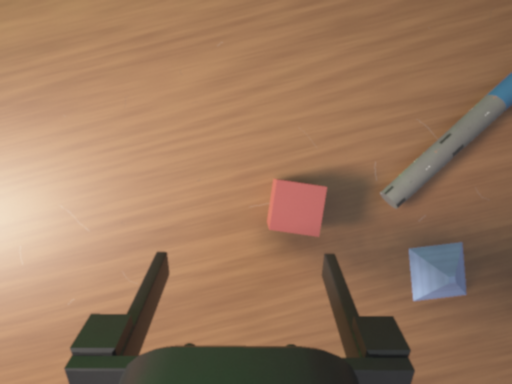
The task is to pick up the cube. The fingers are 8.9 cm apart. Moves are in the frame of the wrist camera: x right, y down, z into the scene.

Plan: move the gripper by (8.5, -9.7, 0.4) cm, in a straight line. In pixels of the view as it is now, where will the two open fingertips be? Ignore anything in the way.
(313, 97) and (462, 99)

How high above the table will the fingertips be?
4.3 cm

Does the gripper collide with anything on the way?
No

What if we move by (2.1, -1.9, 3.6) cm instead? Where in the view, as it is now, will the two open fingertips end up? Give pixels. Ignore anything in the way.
(213, 223) and (341, 224)

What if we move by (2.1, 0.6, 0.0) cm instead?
(204, 273) and (357, 274)

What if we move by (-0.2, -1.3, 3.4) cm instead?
(179, 232) and (309, 233)

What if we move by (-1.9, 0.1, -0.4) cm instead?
(134, 264) and (291, 266)

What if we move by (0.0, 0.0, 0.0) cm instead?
(168, 262) and (322, 263)

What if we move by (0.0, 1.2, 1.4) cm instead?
(175, 275) and (317, 277)

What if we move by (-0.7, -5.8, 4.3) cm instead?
(175, 168) and (299, 169)
